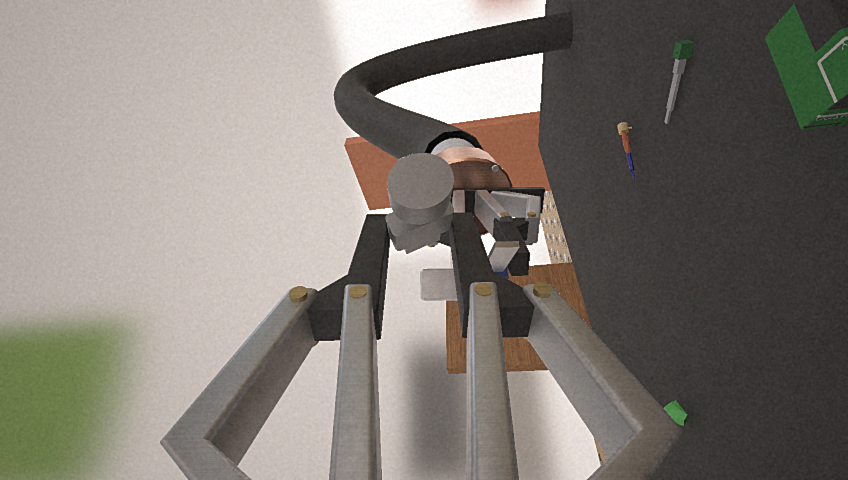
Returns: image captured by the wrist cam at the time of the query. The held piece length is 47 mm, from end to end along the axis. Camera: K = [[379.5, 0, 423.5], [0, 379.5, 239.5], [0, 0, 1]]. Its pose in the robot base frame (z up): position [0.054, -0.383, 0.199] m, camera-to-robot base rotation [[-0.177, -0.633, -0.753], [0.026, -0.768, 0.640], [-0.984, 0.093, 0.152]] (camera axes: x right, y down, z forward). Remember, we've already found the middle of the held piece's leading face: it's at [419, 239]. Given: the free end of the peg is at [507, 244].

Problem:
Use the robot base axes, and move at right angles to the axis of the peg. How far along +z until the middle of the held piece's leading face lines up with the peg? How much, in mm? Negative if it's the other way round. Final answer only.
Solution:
-33

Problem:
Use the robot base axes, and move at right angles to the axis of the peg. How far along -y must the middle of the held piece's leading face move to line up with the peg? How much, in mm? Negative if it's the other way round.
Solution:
0

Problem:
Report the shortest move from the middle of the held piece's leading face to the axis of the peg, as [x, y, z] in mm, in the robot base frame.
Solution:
[-6.3, 0.1, -33.2]

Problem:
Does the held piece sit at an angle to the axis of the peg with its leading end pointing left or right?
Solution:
left

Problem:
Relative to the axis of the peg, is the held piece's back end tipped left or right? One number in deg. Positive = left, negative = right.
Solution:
-1.5

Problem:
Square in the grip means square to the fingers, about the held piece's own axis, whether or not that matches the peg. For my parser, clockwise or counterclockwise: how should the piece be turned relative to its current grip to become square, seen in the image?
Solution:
clockwise

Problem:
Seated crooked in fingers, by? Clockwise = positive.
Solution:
-23.8°

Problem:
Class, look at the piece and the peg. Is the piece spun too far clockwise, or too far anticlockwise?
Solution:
anticlockwise

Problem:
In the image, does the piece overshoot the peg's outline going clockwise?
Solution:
No.

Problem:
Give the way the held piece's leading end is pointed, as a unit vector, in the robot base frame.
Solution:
[-0.92, 0.35, 0.19]

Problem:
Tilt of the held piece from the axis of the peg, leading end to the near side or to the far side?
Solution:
far side
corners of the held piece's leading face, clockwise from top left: [398, 238], [432, 223], [440, 240], [406, 254]
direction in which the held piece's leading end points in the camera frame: [-0.02, 0.33, 0.94]
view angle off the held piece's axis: 19.3 degrees

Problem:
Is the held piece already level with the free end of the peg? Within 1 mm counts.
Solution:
no
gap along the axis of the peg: 3 mm
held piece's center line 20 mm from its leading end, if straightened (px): [418, 216]
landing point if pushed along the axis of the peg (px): [419, 242]
